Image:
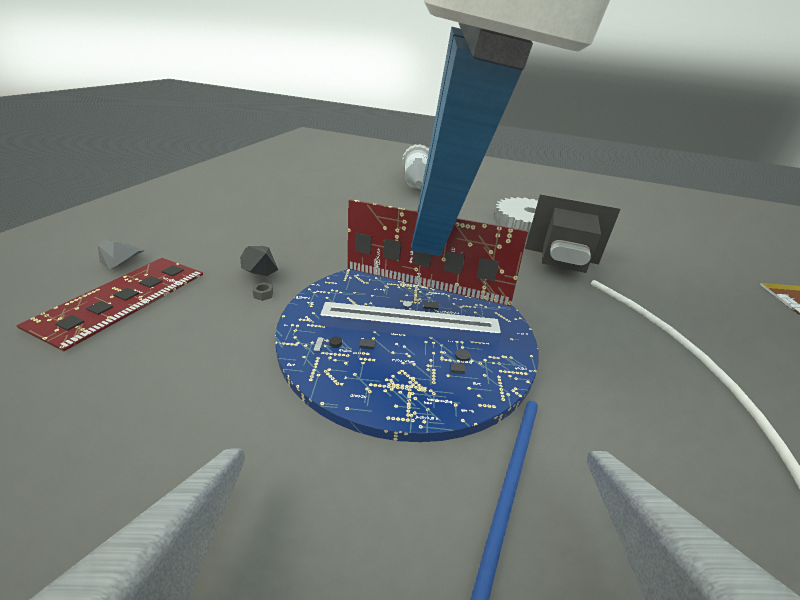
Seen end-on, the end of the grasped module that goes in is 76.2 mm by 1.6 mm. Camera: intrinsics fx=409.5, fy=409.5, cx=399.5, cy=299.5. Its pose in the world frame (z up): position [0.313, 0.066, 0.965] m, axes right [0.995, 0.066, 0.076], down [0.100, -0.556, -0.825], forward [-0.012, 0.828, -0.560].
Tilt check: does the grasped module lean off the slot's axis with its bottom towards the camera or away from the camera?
Towards
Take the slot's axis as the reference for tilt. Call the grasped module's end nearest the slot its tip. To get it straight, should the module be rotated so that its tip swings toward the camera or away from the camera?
Away from the camera
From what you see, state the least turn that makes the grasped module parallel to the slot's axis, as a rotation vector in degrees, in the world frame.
[6, 0, 0]
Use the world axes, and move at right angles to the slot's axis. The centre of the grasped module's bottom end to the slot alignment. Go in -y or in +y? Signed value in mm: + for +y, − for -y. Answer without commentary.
3.6
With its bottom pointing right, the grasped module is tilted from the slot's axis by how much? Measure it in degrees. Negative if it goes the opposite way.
1
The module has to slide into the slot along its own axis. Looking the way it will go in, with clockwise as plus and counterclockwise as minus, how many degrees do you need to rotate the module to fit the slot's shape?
-18°
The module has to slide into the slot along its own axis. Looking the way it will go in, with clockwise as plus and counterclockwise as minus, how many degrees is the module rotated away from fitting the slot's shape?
+18°
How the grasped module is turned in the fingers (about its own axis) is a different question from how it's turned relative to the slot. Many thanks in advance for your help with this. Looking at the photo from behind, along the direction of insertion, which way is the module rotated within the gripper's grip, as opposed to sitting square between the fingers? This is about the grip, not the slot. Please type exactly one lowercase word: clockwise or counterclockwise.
clockwise
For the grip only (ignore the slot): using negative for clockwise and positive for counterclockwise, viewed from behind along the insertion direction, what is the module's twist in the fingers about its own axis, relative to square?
-17°
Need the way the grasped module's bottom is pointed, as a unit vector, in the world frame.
[0.01, -0.11, -0.99]
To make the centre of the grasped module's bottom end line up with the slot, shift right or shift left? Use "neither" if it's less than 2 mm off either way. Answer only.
Left
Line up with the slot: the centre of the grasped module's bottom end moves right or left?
Left
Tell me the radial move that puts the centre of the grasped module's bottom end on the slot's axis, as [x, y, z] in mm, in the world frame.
[-4.5, 3.6, 0.0]
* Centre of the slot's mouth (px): (410, 316)
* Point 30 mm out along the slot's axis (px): (417, 261)
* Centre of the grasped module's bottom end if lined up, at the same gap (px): (414, 280)
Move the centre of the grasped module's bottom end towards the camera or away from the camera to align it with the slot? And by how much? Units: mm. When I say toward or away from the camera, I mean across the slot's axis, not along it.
3.5 mm away
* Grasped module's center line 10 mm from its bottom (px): (427, 265)
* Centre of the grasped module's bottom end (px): (424, 285)
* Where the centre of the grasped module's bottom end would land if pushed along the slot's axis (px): (419, 322)
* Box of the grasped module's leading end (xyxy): [350, 268, 507, 305]
